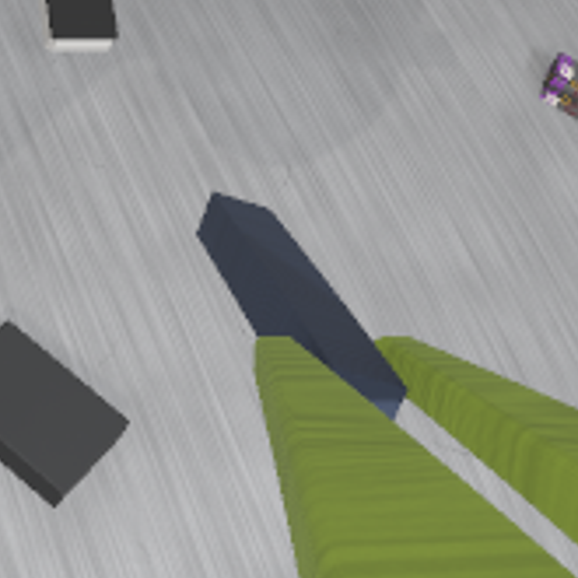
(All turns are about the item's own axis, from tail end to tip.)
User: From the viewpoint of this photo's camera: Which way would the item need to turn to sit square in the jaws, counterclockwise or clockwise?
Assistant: counterclockwise
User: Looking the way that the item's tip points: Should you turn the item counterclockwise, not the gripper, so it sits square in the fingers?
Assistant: yes
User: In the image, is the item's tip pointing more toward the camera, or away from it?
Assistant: away
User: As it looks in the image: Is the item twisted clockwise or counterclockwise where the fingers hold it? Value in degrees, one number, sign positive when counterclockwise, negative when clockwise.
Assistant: -15
